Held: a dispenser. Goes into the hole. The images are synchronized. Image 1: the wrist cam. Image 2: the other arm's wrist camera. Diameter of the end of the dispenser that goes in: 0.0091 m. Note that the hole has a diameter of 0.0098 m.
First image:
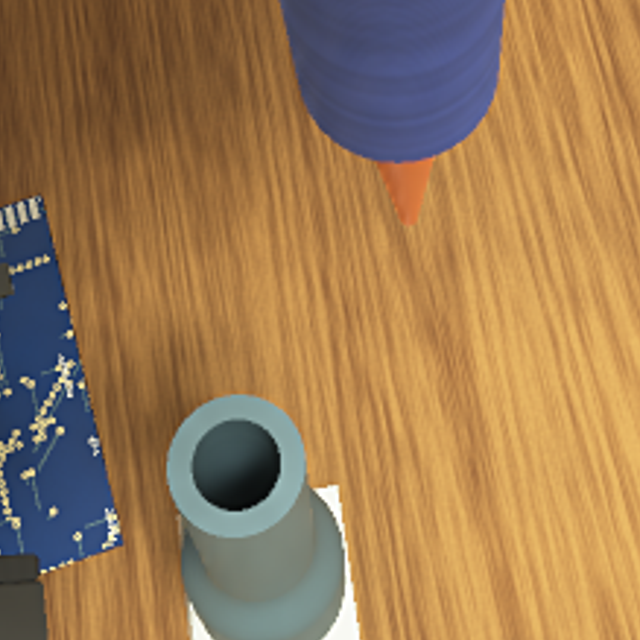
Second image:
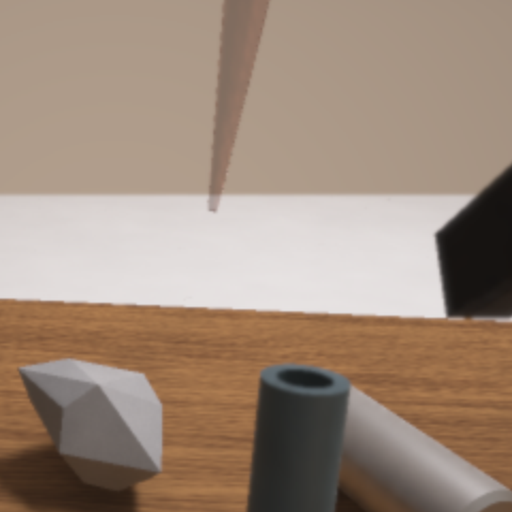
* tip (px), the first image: x=408, y=217
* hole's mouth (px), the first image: x=236, y=464
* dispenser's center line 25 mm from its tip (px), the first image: x=403, y=144
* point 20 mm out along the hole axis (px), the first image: x=223, y=420
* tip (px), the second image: x=212, y=210
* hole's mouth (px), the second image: x=304, y=378
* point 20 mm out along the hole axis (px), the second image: x=318, y=264
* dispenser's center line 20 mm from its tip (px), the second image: x=229, y=103
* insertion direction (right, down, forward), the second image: [-0.05, 0.97, 0.24]
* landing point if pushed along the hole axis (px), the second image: x=202, y=337
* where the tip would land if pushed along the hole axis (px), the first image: x=403, y=292
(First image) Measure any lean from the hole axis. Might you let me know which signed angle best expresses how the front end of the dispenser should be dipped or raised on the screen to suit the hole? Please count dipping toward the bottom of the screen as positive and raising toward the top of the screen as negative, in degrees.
+4.7°
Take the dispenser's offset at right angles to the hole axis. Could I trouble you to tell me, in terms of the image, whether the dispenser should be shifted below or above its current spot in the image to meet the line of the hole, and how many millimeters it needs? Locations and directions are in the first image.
Below, 19 mm
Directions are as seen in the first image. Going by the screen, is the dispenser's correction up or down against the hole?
The correction is down on the screen.
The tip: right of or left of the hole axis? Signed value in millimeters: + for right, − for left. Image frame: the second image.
-19
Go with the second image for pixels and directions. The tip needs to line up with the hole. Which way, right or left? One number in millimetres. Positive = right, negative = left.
19
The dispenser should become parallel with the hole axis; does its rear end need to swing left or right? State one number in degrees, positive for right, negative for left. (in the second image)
-4.7
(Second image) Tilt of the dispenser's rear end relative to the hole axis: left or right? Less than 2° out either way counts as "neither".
right
